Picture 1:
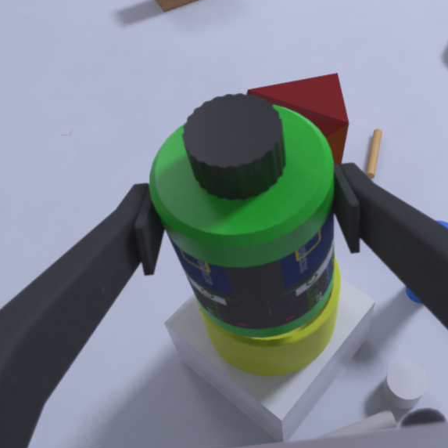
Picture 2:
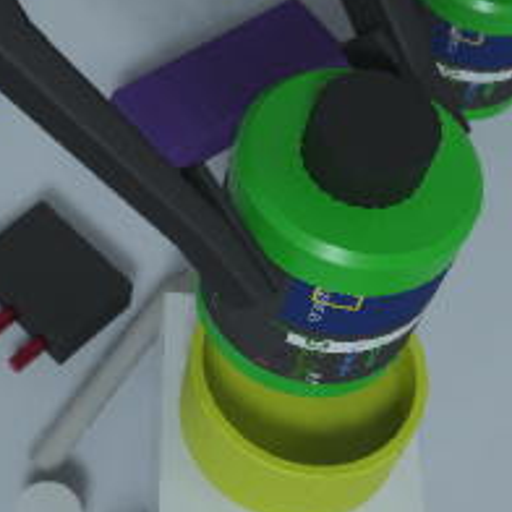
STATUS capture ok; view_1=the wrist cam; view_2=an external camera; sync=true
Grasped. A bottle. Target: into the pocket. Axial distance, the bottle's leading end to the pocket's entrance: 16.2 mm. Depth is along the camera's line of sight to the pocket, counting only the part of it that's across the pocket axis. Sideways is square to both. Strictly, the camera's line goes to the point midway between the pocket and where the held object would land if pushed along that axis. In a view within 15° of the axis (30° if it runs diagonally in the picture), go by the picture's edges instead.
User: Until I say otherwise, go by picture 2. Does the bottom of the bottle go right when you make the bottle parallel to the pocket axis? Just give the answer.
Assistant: yes
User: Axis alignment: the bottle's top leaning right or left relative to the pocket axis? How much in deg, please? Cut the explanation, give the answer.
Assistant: right, 1.8°
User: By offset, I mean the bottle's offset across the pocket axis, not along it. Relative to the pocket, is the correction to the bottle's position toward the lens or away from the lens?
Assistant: Toward the lens
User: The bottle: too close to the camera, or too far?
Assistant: Too far
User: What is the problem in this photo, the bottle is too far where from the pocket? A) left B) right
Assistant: A
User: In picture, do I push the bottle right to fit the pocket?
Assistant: Yes
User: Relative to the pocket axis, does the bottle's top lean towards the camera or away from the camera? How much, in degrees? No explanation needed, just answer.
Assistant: away, 2.9°
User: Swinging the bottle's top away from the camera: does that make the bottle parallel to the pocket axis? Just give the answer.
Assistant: no
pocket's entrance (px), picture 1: (267, 277)
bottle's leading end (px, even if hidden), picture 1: (264, 274)
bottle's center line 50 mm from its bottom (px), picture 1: (242, 177)
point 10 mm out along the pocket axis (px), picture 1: (266, 263)
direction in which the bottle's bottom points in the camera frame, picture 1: [0.08, 0.57, 0.82]
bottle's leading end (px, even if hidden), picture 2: (299, 304)
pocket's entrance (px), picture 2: (308, 363)
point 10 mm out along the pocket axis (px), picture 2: (316, 344)
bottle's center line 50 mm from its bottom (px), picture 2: (354, 174)
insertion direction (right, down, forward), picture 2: [0.03, 0.59, 0.81]
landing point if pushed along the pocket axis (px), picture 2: (287, 336)
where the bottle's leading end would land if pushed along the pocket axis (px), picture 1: (266, 296)
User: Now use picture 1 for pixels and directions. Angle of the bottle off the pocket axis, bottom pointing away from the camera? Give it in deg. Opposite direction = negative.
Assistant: -0.4
